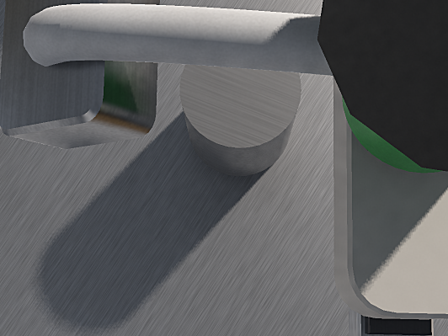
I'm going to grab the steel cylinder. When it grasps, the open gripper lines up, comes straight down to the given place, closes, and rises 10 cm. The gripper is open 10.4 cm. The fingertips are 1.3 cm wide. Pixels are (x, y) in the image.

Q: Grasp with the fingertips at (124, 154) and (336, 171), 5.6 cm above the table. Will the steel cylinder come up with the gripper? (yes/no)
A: no
